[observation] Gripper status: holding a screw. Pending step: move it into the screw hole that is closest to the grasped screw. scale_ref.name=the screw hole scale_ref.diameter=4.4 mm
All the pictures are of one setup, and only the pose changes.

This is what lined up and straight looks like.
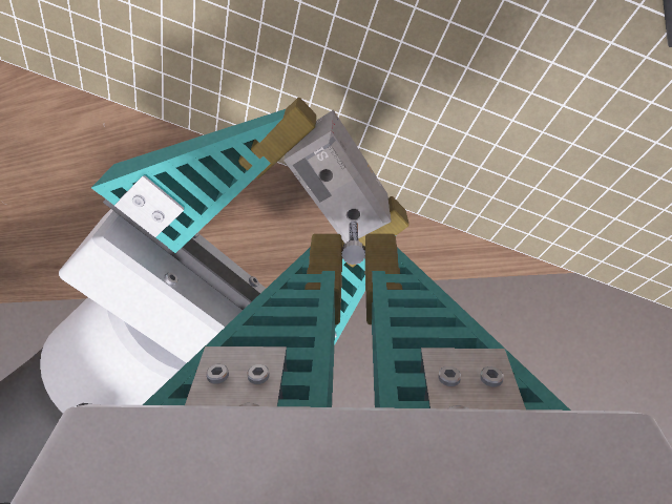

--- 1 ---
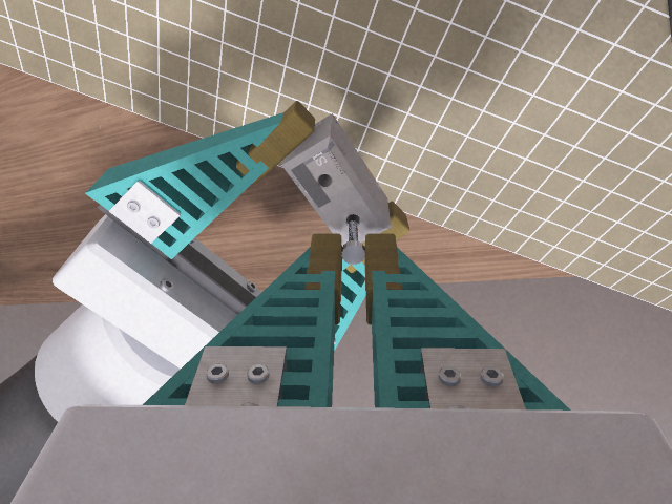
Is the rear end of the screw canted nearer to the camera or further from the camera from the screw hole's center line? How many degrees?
0°
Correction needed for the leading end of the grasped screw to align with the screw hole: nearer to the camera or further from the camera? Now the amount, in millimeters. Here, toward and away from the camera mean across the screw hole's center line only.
nearer, 0.1 mm
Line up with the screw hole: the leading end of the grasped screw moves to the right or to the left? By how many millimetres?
0.0 mm
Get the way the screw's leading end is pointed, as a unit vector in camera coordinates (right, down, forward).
[0.02, -0.56, 0.82]

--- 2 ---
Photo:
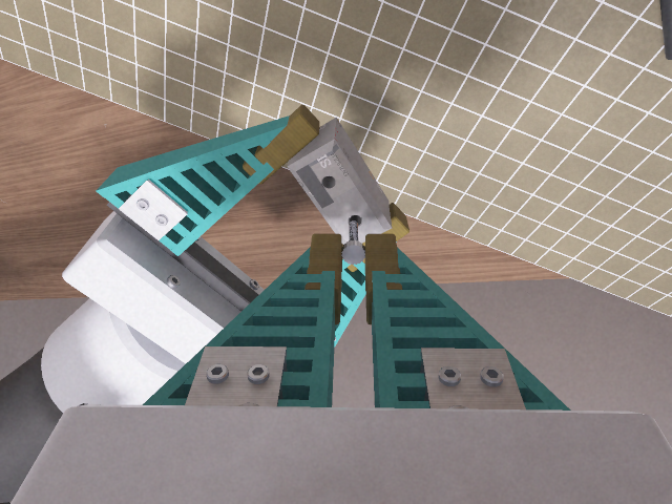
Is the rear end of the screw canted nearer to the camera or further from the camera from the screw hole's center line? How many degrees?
0°
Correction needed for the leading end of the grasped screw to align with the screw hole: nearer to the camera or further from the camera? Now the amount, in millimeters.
further, 2.9 mm
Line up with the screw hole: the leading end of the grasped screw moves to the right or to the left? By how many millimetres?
right, 0.6 mm
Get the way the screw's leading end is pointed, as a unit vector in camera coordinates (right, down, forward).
[0.03, -0.56, 0.83]

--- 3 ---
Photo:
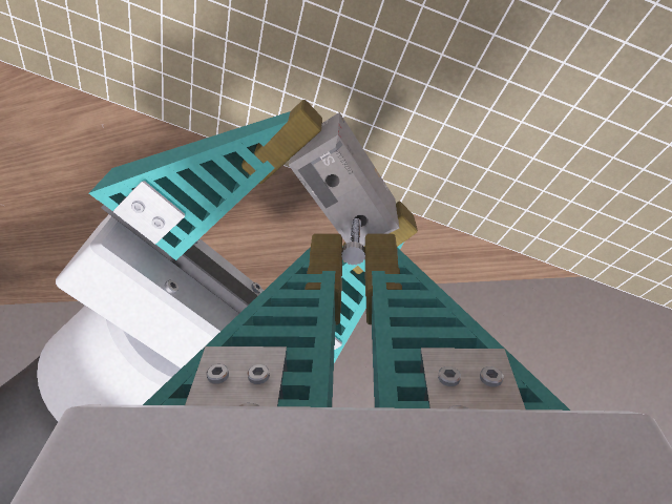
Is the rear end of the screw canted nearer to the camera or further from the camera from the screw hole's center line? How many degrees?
further, 5°
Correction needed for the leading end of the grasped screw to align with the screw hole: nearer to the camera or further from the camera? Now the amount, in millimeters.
further, 0.1 mm
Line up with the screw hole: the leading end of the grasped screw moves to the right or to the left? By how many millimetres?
right, 1.3 mm
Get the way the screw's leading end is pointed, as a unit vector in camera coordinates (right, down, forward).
[0.09, -0.63, 0.77]
